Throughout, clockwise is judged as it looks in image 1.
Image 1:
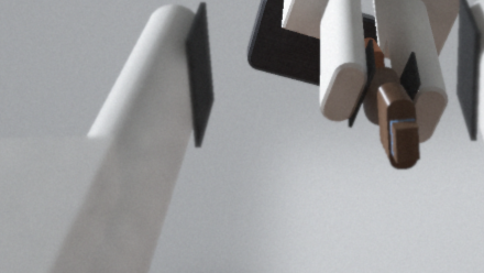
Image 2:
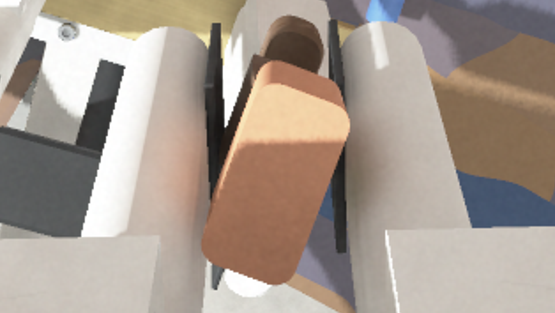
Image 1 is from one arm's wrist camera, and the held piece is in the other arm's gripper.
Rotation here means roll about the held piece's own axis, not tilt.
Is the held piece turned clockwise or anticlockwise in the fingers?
Anticlockwise
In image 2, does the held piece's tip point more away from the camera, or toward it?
Away
